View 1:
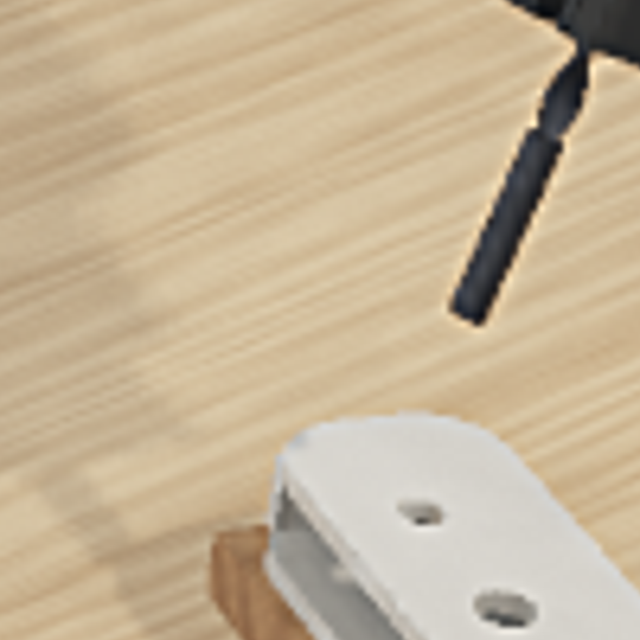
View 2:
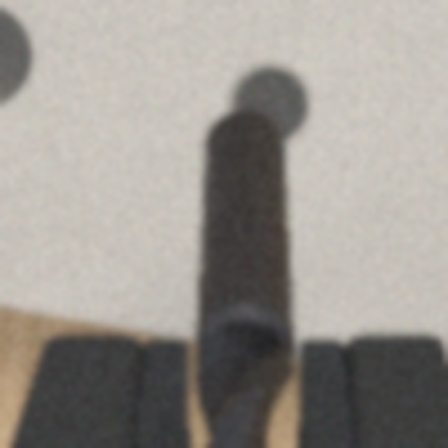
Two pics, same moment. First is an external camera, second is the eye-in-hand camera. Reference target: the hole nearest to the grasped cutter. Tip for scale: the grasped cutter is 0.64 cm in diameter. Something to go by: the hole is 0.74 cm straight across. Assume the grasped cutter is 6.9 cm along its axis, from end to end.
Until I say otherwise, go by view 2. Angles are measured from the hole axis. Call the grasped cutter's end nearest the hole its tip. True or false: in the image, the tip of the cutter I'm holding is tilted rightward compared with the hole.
False
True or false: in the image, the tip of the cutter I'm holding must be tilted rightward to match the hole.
True
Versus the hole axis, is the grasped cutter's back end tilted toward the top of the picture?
No
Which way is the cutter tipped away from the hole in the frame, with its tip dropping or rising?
rising
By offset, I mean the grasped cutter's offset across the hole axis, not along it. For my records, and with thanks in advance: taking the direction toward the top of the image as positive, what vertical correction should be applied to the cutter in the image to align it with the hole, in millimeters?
+1.0 mm
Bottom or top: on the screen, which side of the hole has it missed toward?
bottom
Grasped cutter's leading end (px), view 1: (465, 318)
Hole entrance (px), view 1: (423, 510)
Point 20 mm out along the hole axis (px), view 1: (444, 402)
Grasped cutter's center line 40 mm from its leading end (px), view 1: (572, 80)
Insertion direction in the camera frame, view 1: [-0.21, 0.79, 0.57]
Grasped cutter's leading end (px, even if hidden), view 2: (245, 142)
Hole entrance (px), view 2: (270, 105)
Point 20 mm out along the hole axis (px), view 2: (257, 118)
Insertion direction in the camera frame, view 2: [0.07, -0.08, 0.99]
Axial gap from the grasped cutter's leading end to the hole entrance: 34.9 mm
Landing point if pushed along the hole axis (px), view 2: (270, 116)
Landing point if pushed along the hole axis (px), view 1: (428, 508)
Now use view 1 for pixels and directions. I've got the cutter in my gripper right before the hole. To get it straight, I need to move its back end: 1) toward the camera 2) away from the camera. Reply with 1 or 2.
1
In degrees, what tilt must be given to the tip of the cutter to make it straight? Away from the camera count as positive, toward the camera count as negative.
+17°
